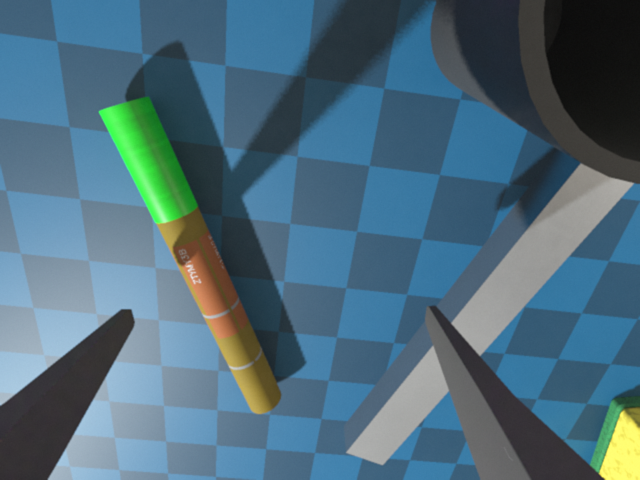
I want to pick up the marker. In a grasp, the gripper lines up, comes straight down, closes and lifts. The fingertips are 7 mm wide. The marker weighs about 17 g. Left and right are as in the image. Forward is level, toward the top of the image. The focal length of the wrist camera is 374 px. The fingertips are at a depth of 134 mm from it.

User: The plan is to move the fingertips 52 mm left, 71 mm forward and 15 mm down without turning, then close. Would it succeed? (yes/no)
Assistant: no
